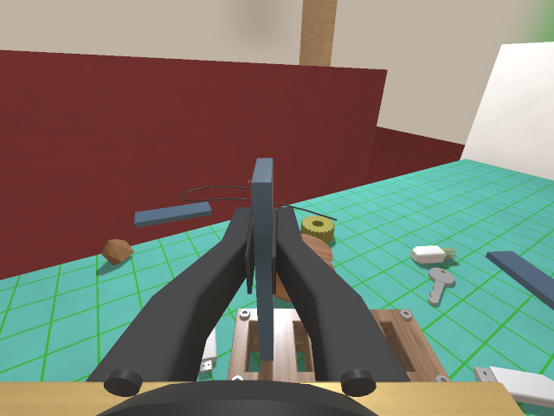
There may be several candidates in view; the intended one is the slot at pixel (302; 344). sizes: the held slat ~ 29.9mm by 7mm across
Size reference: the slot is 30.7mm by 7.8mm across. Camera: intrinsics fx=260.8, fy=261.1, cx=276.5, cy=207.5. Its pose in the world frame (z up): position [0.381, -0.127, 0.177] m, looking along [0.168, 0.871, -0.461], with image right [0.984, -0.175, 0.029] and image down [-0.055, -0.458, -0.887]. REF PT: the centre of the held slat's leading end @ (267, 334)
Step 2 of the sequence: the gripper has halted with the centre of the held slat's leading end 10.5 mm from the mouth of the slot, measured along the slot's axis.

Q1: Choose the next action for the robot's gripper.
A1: Shift the held slat 20 mm right and 4 mm away from the camera. Then push it straight in.
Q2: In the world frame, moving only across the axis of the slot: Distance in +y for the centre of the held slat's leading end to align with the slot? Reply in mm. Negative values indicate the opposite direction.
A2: -1
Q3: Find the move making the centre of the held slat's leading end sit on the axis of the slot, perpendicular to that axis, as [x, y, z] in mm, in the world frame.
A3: [20.3, -1.2, 0.0]
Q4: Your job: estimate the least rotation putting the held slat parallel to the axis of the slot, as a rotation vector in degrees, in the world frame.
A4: [1, 2, 0]
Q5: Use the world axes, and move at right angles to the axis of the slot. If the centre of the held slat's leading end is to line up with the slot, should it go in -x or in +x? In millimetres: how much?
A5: +x, 20 mm
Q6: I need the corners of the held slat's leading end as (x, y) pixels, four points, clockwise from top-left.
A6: (262, 312), (274, 312), (273, 361), (259, 361)
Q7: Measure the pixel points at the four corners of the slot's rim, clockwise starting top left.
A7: (293, 321), (305, 321), (312, 371), (298, 371)
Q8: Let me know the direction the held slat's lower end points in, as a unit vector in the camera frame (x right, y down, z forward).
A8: [0.00, 0.89, 0.45]
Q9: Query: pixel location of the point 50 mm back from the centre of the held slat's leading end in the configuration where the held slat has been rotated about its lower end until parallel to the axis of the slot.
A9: (268, 262)
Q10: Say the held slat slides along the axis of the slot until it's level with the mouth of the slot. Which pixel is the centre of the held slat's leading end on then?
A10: (267, 347)
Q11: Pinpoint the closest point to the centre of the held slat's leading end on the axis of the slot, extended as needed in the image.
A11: (303, 331)
